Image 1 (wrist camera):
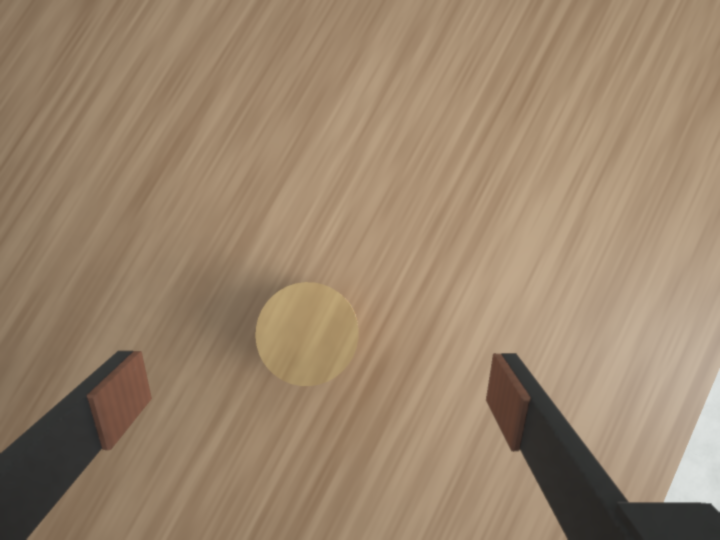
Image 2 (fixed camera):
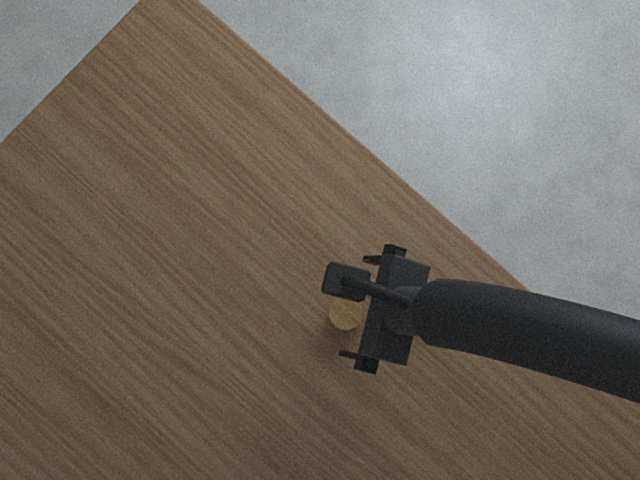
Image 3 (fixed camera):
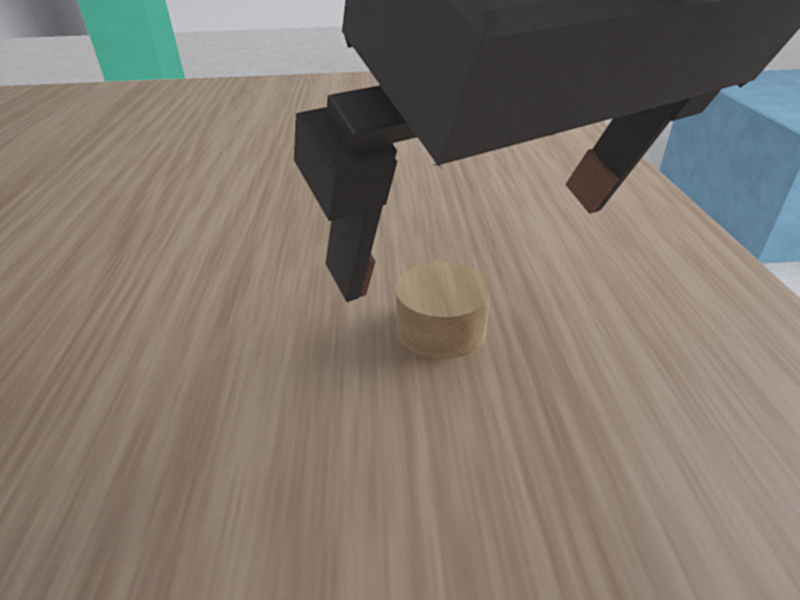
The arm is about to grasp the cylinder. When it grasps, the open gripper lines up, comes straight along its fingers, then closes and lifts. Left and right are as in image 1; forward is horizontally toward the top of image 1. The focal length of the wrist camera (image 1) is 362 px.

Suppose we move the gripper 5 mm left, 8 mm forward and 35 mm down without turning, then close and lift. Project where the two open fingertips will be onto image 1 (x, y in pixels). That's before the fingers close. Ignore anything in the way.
(189, 334) and (441, 336)

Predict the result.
It's held firmly, and lifts cleanly.
